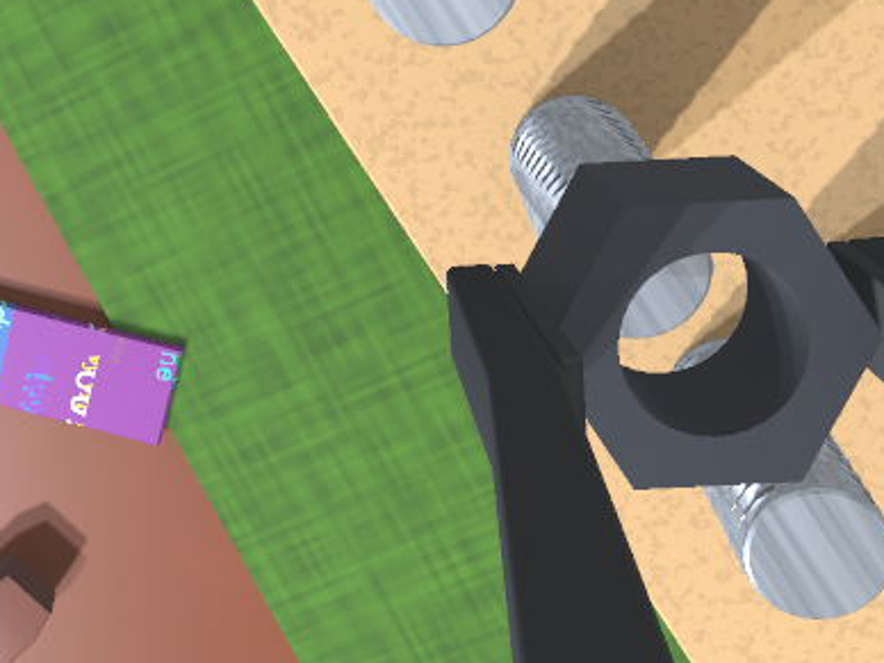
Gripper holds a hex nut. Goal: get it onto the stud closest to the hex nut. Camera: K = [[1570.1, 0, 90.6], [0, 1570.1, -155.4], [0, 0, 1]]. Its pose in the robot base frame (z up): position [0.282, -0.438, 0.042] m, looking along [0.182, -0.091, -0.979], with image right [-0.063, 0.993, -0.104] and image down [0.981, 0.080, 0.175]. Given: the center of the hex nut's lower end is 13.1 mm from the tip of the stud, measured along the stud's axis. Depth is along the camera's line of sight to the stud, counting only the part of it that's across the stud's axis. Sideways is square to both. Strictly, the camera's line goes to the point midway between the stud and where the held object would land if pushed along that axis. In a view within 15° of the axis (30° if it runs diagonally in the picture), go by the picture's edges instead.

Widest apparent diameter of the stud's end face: 145 px
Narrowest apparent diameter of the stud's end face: 130 px
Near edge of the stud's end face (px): (603, 212)
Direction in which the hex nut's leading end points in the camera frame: [0.01, -0.08, 1.00]
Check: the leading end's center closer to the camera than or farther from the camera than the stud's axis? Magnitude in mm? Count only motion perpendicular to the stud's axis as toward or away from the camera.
4 mm closer
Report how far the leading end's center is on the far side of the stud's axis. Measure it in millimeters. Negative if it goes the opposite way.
-4
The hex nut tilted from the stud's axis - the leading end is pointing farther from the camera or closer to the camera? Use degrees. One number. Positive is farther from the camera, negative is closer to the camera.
2
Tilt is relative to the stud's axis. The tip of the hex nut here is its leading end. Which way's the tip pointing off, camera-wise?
Away from the camera.
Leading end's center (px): (660, 288)
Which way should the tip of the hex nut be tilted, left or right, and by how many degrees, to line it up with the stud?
Right, 7 degrees
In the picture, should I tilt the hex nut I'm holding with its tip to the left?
No
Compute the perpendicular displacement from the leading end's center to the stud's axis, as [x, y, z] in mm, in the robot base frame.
[3.9, 0.6, 0.0]
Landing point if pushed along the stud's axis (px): (634, 243)
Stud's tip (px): (636, 271)
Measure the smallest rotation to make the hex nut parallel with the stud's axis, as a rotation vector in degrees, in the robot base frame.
[5, 6, 0]
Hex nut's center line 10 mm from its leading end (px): (690, 320)
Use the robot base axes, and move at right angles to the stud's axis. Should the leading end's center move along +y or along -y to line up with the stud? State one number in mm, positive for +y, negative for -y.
1
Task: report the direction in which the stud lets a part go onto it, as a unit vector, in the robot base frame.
[0.00, 0.00, -1.00]
